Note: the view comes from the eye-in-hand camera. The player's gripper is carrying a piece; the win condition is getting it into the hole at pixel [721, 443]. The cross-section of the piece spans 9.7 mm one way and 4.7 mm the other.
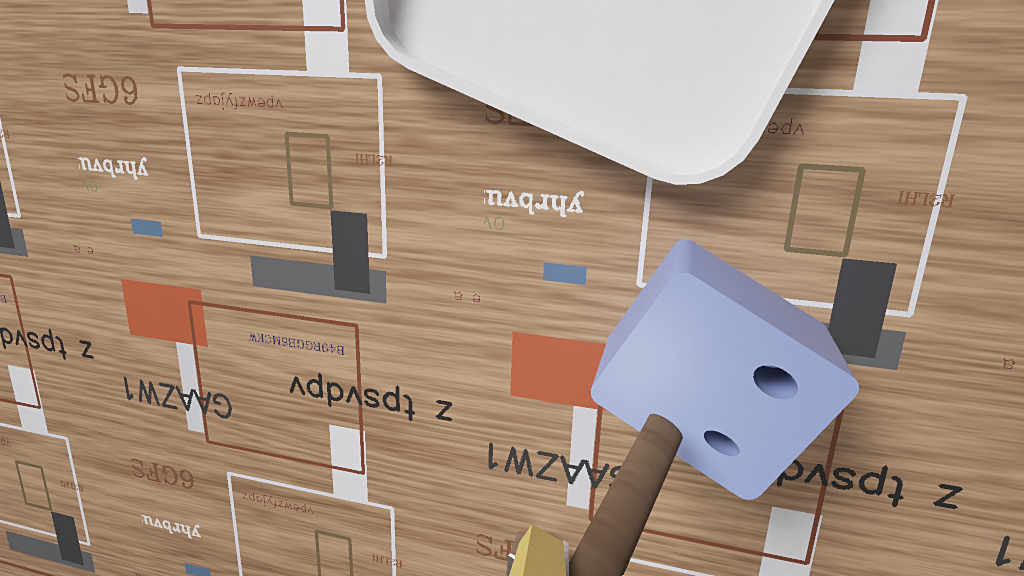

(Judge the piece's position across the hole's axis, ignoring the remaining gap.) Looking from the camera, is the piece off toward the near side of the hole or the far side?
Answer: Near side

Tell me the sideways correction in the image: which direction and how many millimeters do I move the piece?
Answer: Right, 13.4 mm

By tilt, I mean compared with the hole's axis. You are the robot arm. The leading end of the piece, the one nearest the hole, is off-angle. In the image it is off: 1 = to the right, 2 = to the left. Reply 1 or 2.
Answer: 1

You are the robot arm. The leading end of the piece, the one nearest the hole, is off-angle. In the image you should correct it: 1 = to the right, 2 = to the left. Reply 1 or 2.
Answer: 2

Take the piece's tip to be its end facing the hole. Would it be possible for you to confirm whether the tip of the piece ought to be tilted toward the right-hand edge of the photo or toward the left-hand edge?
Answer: It ought to be tilted toward the left-hand edge.

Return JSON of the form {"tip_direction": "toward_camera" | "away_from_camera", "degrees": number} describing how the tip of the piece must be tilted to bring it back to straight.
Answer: {"tip_direction": "away_from_camera", "degrees": 3.7}

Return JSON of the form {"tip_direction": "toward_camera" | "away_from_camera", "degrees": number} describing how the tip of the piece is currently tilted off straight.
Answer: {"tip_direction": "toward_camera", "degrees": 3.7}

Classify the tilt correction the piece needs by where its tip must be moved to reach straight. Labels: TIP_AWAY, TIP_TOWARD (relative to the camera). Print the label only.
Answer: TIP_AWAY
